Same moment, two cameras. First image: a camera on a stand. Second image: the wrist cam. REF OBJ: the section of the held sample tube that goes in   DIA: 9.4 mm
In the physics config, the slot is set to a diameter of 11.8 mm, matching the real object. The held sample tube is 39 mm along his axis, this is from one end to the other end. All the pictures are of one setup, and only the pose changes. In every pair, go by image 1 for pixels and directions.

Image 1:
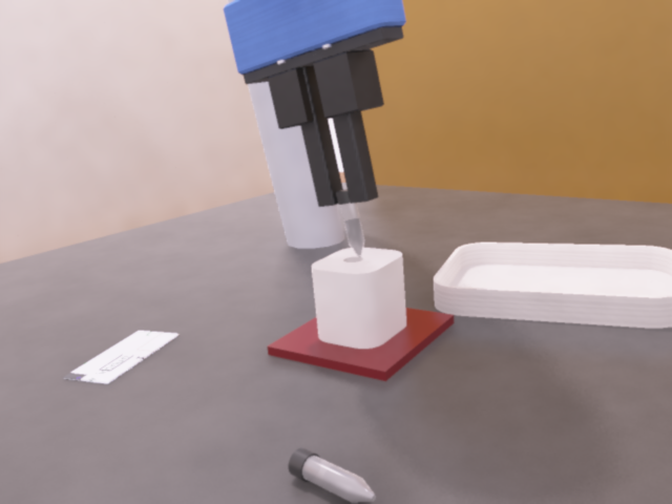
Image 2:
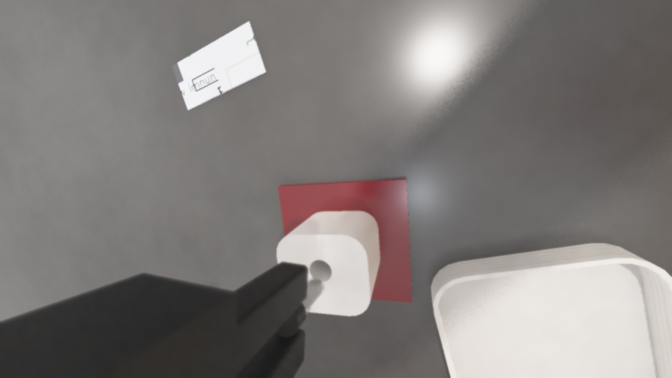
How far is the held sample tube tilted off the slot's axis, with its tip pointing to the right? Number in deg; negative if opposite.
7
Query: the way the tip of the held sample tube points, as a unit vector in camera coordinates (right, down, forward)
[0.21, 0.96, 0.18]
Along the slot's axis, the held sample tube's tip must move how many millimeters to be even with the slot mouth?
2.0 mm

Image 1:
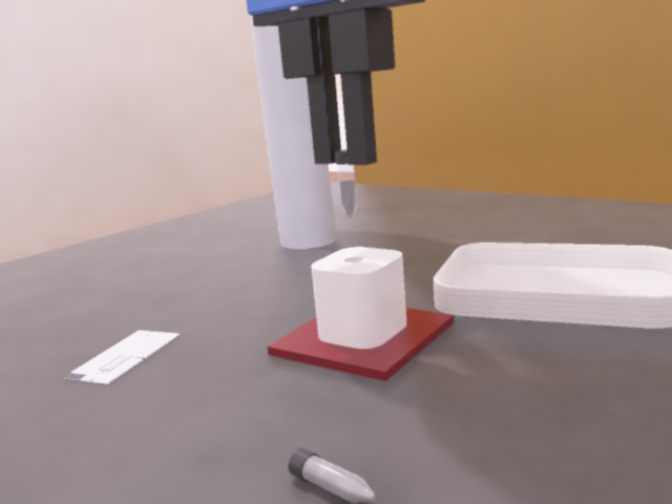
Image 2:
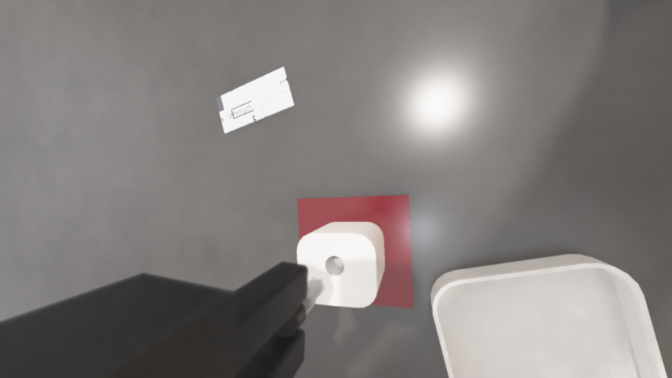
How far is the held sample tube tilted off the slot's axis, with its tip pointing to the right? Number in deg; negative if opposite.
0
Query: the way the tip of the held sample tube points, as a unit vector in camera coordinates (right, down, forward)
[0.09, 0.96, 0.27]
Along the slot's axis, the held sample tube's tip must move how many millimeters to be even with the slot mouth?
23.9 mm

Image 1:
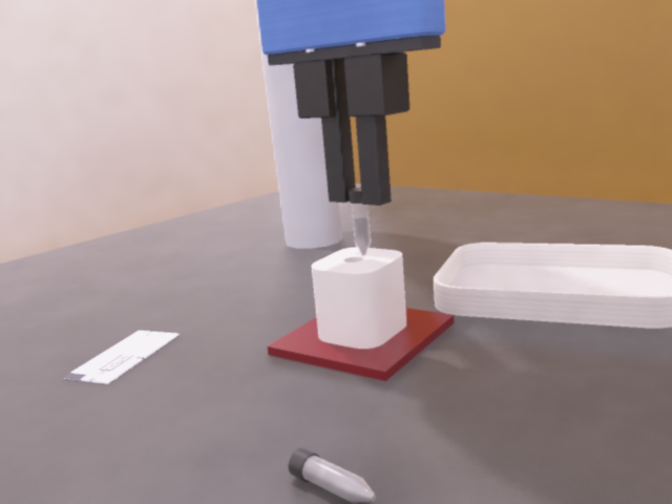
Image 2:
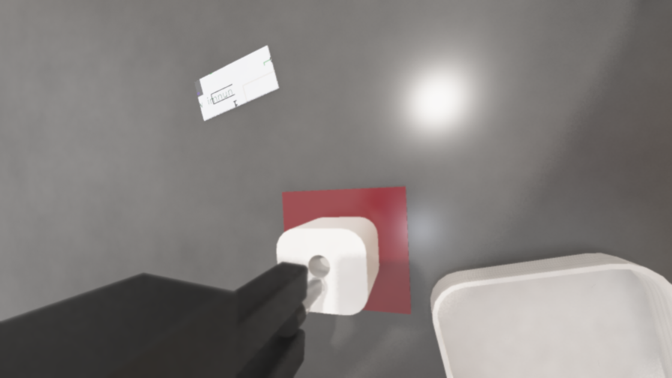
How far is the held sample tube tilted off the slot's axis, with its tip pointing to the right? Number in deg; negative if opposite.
0
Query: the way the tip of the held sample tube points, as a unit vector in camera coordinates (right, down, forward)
[0.09, 0.96, 0.27]
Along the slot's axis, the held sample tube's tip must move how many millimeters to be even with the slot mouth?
2.1 mm
